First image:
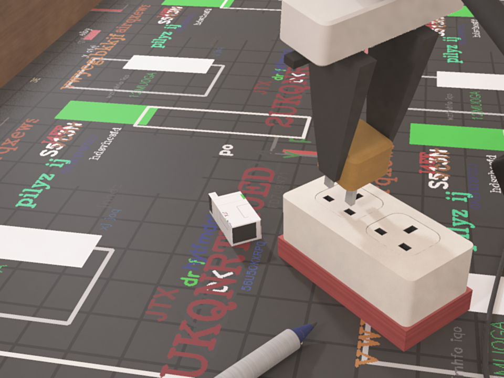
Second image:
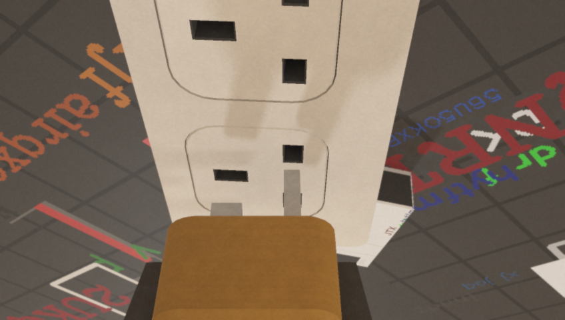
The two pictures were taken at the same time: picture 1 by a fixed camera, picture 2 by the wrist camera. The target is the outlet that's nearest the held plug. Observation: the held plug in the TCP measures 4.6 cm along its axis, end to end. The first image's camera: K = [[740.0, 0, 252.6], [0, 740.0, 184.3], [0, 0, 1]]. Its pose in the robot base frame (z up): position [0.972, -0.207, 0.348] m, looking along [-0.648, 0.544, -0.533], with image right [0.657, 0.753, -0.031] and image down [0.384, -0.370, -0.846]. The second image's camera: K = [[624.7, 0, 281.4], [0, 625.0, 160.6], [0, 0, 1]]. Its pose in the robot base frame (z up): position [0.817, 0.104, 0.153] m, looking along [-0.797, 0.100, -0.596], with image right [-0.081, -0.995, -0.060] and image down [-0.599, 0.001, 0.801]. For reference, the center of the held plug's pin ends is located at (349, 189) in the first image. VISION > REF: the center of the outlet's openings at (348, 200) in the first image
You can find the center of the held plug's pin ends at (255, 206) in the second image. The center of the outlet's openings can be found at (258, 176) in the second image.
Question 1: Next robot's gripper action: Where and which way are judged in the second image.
Tilt the held plug's rear end 2.5° left and 10.3° to the far side, pivoting on its leading end. Then push it straight in.
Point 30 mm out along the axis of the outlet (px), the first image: (350, 164)
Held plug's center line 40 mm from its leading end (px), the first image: (355, 145)
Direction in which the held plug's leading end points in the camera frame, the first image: [-0.03, 0.74, 0.67]
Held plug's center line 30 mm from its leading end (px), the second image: (251, 302)
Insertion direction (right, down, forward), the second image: [0.06, -0.80, 0.60]
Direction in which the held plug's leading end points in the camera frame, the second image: [0.00, -0.69, 0.73]
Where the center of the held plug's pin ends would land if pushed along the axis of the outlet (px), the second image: (258, 177)
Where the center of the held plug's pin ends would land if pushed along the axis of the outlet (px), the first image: (348, 200)
